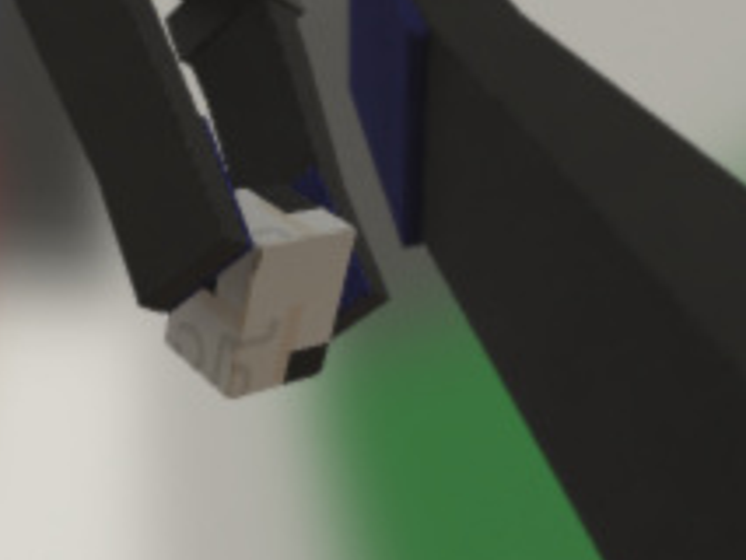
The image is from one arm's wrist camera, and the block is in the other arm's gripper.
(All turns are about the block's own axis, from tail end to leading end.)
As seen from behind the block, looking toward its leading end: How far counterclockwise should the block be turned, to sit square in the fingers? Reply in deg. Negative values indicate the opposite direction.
23.5
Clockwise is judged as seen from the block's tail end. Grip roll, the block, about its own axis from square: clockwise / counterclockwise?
Clockwise
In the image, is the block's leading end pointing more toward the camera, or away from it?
Toward
